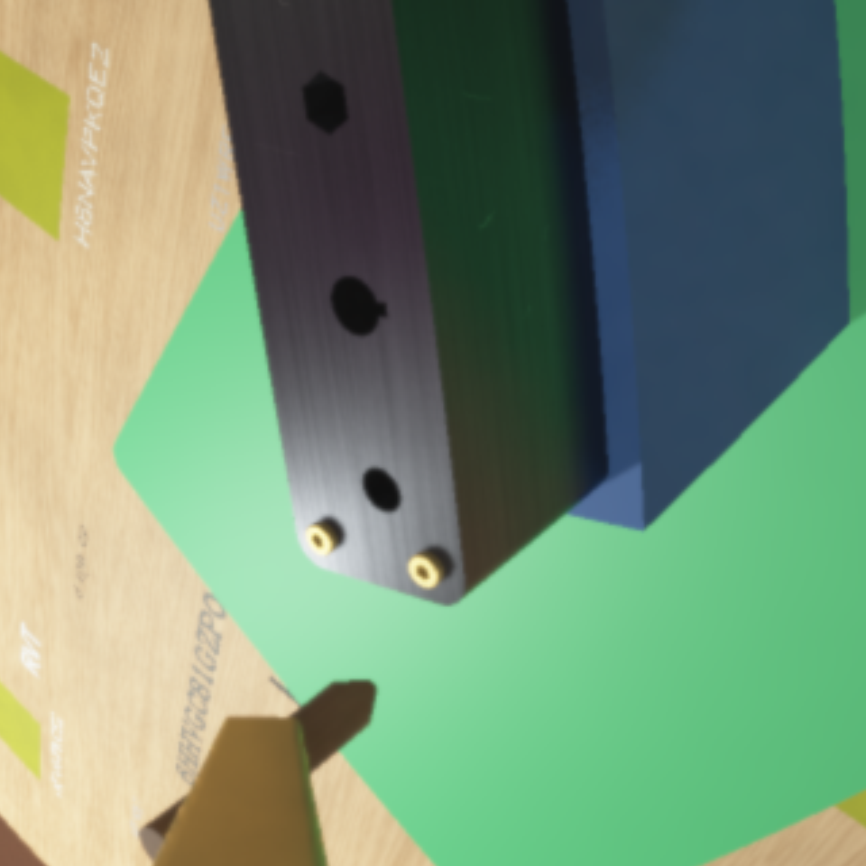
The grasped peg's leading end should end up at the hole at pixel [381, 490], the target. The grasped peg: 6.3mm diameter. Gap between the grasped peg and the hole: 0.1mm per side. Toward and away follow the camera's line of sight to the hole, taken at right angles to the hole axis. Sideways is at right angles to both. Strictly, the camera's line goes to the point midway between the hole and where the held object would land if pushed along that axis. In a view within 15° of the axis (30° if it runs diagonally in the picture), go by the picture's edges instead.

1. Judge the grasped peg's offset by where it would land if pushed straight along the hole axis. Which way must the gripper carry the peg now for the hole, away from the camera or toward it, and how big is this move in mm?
Away from the camera, 6.7 mm.

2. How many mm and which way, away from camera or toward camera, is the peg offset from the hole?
6.7 mm toward the camera.

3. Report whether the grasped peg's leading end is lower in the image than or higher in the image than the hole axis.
Lower

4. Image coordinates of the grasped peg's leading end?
(371, 686)

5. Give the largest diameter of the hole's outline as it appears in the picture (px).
51

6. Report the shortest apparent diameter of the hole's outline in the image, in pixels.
33

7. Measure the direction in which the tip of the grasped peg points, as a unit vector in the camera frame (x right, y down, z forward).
[0.64, -0.31, 0.70]

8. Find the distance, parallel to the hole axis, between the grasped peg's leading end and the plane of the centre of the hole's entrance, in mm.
24.0 mm

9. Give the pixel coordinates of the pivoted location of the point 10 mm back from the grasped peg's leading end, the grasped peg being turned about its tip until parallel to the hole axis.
(309, 734)

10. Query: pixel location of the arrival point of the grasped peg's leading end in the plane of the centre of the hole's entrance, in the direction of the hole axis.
(496, 585)

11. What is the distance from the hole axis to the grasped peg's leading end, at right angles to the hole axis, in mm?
19.5
